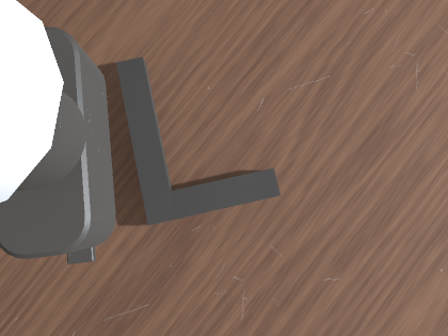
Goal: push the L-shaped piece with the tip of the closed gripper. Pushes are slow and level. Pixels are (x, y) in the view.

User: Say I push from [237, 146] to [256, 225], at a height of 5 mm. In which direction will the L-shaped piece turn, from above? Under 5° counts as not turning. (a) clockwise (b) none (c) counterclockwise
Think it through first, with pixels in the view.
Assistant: In the view, it goes mostly down.
The center of mass is at [176, 160].
The push's line passes right of the center of mass.
Pushing down, right of the center of mass, turns it clockwise.
Answer: a
